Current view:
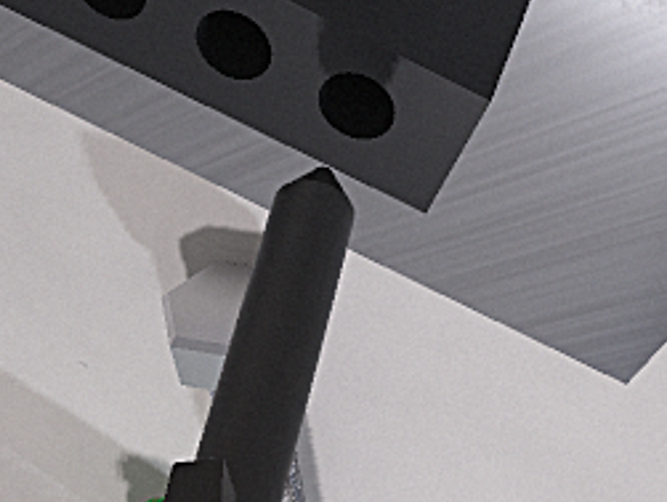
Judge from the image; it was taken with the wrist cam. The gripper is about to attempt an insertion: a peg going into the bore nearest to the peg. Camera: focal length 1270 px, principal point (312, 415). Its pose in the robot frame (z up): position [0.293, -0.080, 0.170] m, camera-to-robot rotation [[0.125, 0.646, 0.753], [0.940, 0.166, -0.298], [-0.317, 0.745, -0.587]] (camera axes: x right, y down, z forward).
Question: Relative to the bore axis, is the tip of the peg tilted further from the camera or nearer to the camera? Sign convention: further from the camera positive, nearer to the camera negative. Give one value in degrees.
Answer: -4

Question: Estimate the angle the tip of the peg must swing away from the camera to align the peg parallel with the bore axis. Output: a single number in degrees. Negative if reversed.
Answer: 4

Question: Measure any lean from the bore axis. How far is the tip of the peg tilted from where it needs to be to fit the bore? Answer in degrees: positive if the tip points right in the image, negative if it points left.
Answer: -8°

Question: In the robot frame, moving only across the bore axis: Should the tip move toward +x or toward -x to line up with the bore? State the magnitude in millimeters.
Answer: 0.0 mm

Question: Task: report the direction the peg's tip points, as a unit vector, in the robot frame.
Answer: [-0.12, -0.09, -0.99]

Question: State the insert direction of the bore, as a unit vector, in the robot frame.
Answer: [0.00, 0.00, -1.00]

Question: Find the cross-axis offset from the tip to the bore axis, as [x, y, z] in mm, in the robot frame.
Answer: [0.0, -0.1, 0.0]
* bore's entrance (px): (356, 106)
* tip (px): (324, 172)
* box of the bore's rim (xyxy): [318, 72, 395, 139]
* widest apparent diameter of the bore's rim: 81 px
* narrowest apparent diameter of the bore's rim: 62 px
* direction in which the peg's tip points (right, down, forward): [0.21, -0.83, 0.51]
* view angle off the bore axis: 41°
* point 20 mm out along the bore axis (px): (306, 207)
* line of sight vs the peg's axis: 48°
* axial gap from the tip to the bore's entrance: 13.3 mm
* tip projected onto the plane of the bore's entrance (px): (356, 106)
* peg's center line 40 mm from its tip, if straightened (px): (204, 415)
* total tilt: 9°
